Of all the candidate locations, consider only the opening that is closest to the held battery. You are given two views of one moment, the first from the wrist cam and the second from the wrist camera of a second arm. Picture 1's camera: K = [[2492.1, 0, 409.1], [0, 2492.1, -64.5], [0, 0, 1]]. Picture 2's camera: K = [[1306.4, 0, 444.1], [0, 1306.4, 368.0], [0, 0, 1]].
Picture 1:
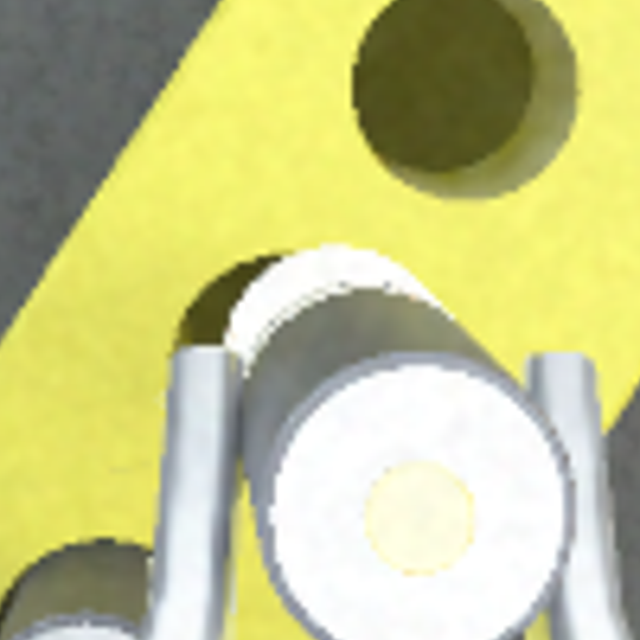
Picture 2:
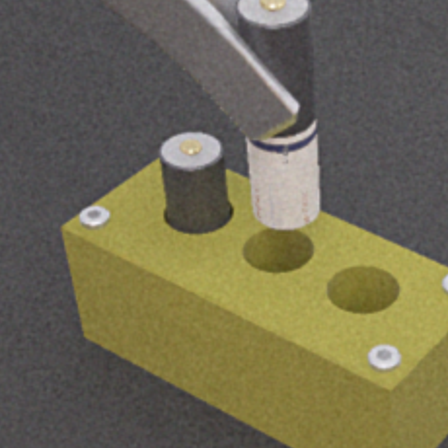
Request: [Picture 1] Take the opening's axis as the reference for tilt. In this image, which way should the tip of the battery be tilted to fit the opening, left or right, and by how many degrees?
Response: Right, 3 degrees
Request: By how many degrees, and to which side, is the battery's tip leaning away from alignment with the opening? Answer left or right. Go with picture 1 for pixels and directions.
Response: 3 degrees, left
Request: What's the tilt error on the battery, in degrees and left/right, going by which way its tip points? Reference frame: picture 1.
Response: 3° left
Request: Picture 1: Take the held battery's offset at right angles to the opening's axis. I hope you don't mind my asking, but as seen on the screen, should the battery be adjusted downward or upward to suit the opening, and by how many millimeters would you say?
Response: Downward, 2.7 mm
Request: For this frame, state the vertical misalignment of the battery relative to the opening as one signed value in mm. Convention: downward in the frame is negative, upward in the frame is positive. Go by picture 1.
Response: +2.7 mm
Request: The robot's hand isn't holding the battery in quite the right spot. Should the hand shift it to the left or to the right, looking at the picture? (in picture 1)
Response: It should shift it to the left.
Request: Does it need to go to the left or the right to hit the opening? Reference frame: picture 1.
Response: left
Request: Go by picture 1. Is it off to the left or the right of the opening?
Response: right
